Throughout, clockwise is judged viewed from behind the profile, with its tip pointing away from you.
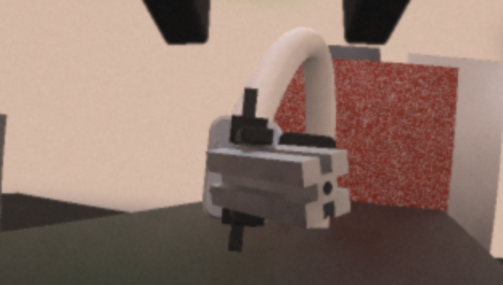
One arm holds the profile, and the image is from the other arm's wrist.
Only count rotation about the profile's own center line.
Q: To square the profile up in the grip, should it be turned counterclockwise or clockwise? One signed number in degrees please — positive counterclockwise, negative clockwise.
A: +15

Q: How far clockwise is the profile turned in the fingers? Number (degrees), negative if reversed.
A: +15
